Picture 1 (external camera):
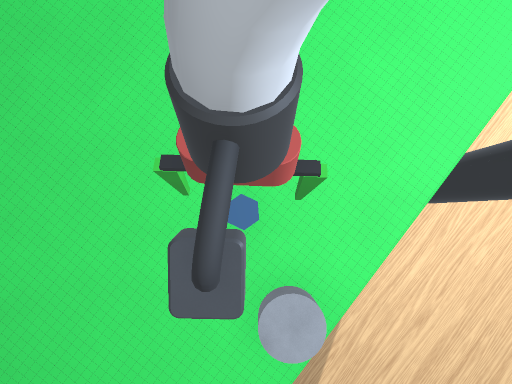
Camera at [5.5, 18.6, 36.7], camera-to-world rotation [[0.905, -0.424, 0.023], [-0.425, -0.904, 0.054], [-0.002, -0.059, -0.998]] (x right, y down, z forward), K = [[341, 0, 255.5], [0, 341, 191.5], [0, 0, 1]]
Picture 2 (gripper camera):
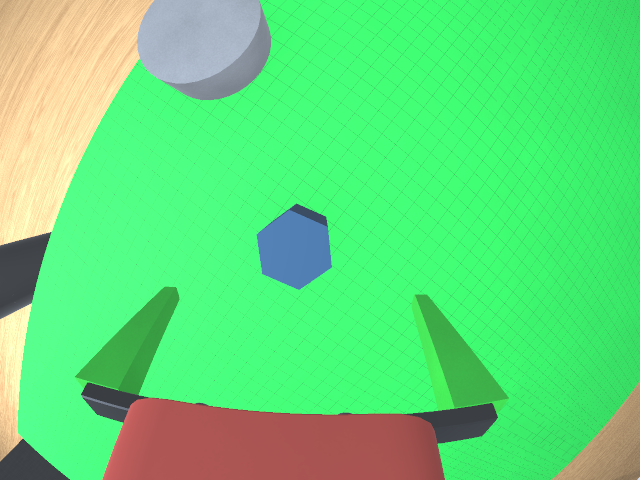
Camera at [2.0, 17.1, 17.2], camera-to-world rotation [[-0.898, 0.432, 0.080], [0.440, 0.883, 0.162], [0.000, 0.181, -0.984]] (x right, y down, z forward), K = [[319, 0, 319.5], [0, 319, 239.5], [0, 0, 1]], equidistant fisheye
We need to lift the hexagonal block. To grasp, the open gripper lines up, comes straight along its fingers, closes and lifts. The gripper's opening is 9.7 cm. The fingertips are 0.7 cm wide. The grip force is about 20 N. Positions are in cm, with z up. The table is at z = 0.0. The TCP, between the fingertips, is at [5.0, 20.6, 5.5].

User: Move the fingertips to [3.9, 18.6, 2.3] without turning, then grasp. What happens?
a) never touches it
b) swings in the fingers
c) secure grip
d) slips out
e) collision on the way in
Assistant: c
